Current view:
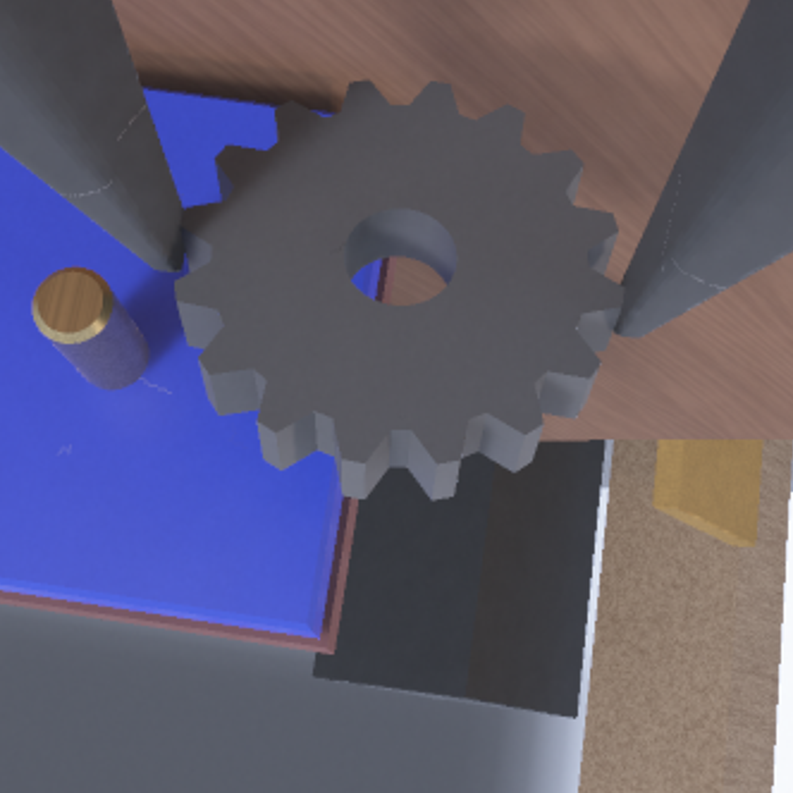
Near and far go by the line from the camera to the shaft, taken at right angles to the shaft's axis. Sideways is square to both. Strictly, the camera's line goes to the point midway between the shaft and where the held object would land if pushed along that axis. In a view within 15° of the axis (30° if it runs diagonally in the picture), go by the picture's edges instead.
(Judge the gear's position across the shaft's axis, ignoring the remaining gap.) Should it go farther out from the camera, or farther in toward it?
Farther out from the camera, 16 mm.

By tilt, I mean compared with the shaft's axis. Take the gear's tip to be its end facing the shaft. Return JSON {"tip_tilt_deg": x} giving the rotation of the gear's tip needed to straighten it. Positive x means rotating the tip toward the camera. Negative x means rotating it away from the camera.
{"tip_tilt_deg": -10}

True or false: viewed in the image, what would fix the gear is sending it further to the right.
False

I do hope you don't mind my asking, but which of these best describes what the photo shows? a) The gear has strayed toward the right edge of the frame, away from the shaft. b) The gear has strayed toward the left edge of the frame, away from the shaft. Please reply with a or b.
a

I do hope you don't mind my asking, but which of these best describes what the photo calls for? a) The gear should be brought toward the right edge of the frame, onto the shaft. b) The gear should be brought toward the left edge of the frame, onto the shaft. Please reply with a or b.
b

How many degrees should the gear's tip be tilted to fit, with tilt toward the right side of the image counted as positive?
6°

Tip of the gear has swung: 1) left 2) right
1

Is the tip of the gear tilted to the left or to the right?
The tip is tilted to the left.
